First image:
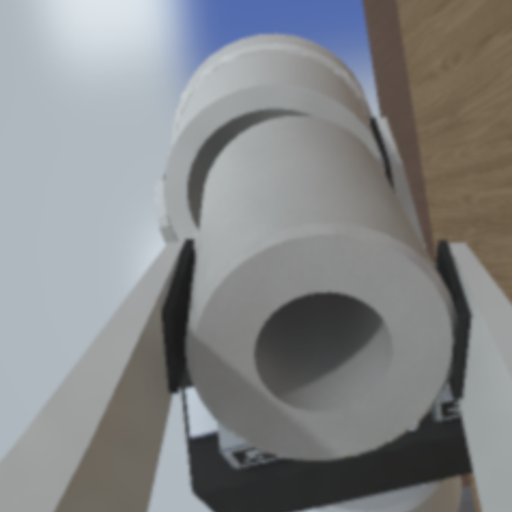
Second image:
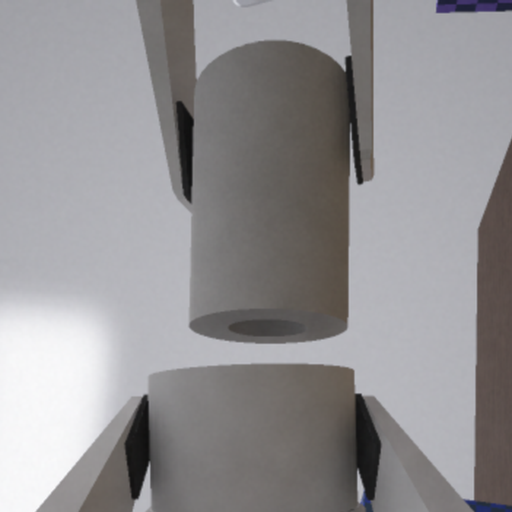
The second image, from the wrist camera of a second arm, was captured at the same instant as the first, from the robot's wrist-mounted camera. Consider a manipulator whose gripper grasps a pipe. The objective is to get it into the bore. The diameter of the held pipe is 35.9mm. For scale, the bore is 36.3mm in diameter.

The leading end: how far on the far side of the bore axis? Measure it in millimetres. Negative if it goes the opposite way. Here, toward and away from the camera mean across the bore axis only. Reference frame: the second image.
0.7

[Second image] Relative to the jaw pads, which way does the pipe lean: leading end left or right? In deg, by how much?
Left, 5.2°

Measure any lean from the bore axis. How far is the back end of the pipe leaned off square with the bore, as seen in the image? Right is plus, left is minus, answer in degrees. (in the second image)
2.5°

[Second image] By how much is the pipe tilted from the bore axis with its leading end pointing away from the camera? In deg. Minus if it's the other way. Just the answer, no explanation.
-2.4

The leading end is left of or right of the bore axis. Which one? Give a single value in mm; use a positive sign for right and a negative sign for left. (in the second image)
4.2

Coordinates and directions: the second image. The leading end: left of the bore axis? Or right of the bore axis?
Right

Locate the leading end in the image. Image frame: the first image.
(295, 206)

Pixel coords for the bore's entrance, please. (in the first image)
(274, 194)

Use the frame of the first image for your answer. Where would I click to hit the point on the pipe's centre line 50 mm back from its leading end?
(319, 335)

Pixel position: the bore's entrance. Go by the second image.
(250, 375)

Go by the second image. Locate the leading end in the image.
(267, 328)

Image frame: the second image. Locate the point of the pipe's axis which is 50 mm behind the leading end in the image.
(271, 114)

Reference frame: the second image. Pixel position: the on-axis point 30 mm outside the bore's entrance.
(247, 243)

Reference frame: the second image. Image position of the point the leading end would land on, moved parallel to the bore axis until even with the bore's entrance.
(268, 375)

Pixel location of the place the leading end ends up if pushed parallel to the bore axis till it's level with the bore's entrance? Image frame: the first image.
(293, 186)
